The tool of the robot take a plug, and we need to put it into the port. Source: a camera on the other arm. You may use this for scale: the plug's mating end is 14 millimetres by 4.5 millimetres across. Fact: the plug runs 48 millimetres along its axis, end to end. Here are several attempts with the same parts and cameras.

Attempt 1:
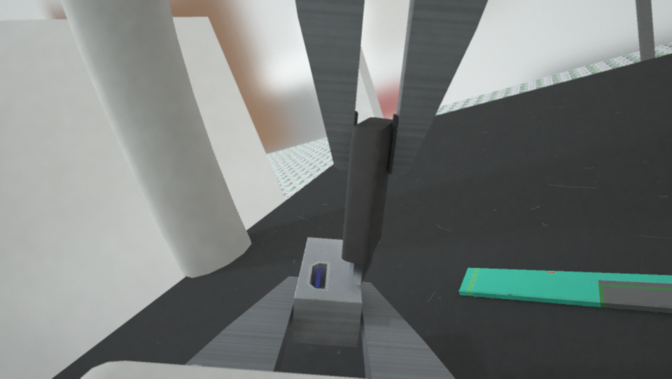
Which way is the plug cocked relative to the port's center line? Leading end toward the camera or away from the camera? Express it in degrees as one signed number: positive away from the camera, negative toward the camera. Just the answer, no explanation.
3
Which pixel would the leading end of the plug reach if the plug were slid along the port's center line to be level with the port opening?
(359, 276)

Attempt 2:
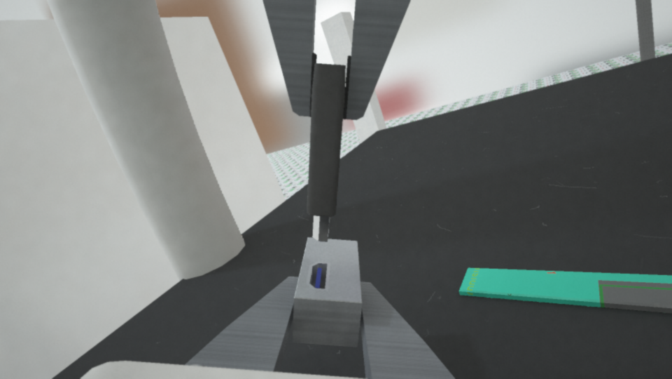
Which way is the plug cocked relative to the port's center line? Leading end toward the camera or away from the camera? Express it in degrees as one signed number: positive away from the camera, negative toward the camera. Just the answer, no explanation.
0
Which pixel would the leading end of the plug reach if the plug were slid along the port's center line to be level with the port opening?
(318, 275)

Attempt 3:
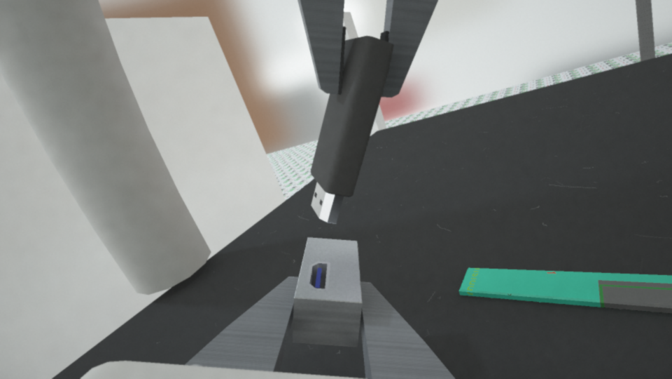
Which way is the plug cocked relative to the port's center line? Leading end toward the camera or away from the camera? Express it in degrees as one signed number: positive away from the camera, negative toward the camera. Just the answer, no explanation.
-3
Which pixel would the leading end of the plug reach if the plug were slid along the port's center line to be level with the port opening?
(317, 279)

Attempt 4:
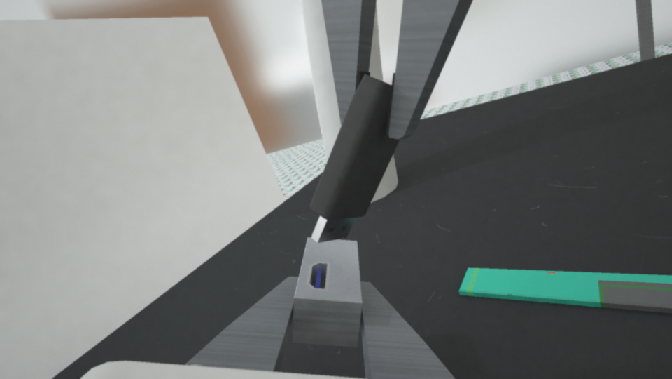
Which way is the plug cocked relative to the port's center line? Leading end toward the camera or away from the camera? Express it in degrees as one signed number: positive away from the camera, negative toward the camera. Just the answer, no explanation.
0
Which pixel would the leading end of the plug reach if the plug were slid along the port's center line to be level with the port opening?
(325, 274)

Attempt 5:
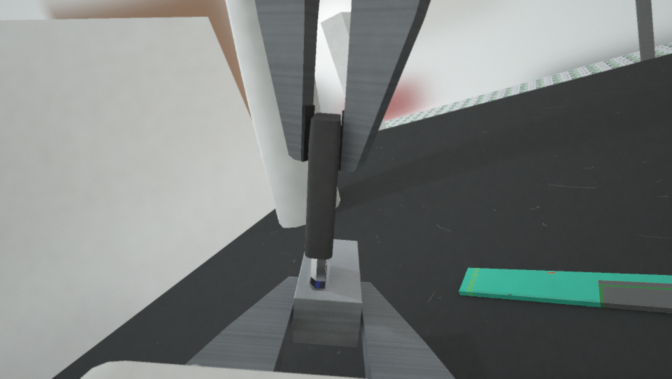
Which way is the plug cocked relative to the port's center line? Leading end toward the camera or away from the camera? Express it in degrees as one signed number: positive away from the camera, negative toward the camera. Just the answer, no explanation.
0
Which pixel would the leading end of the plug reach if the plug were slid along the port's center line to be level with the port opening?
(318, 274)

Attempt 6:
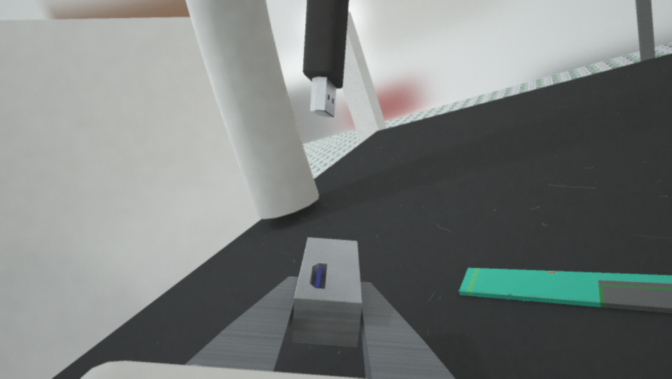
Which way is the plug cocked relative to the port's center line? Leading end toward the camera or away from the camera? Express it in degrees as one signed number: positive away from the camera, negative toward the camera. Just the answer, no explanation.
-13
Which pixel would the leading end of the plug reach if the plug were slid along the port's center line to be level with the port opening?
(313, 267)

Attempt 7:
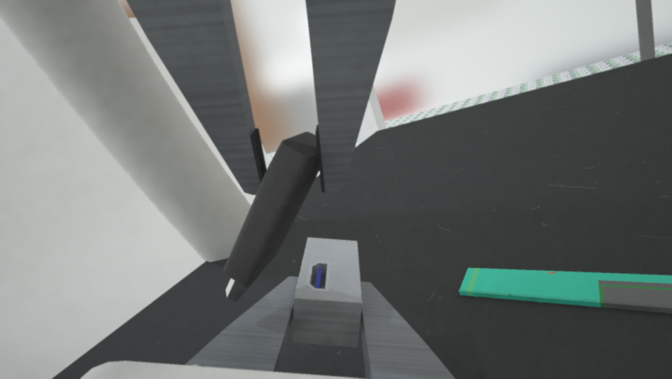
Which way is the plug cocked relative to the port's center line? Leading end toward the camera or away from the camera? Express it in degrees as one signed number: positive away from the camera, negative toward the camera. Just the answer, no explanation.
9
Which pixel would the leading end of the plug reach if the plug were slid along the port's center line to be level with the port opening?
(241, 287)

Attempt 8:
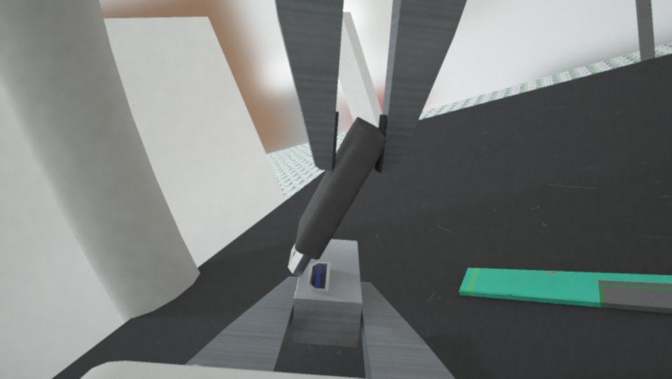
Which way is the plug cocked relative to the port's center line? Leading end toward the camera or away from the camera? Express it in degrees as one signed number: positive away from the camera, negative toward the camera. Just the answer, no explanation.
4
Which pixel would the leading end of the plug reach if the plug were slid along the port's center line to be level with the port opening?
(295, 273)
